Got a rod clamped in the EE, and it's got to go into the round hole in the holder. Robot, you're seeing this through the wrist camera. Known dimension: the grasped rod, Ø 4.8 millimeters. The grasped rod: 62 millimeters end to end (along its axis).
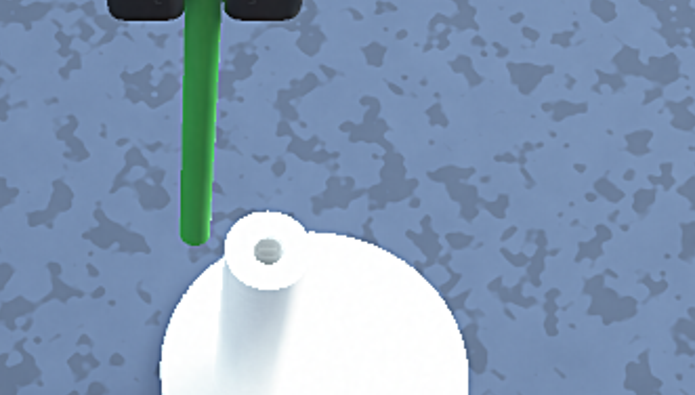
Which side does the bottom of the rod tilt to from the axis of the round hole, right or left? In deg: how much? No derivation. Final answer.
1.1 degrees right

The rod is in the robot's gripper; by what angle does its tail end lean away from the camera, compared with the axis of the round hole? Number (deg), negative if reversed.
12.8

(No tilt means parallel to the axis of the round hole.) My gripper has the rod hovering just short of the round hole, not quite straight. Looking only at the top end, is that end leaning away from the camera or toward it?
Away from the camera.

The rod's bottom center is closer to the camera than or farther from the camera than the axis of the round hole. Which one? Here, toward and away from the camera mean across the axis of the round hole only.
closer

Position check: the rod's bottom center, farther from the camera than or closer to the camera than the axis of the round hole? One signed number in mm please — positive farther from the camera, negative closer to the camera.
-4

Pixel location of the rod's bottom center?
(194, 234)

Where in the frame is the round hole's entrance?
(268, 250)

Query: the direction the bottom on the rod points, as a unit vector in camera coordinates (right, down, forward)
[0.01, 0.51, 0.86]

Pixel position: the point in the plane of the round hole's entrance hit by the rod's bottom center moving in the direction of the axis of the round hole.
(193, 265)

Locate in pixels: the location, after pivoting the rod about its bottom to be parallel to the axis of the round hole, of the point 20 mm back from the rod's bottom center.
(197, 168)
